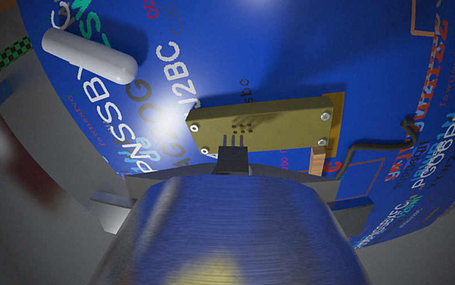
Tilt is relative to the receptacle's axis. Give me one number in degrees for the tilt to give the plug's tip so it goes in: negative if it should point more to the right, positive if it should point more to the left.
-5.5°
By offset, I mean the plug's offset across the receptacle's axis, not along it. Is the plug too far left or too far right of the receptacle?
left
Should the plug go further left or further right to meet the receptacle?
right
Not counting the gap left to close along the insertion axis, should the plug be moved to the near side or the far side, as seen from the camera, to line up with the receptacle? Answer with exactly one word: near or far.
near
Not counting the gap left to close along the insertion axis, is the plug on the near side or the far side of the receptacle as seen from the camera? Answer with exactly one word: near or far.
far
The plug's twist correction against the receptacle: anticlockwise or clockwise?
The twist correction is anticlockwise.
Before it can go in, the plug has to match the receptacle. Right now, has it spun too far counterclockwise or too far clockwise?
clockwise
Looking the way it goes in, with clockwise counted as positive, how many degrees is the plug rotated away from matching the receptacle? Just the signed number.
+12.9
